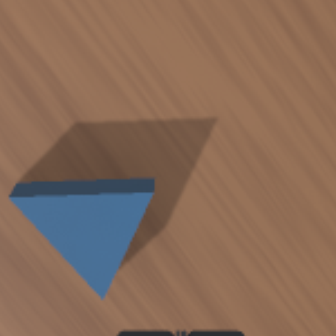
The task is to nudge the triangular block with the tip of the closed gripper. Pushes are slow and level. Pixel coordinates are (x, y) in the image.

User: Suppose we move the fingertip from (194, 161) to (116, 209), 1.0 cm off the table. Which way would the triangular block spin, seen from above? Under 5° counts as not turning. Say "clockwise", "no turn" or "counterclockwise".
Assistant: no turn

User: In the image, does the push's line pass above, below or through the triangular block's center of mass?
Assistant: Through it

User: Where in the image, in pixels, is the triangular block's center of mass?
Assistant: (91, 222)

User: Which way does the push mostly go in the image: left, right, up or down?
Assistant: left
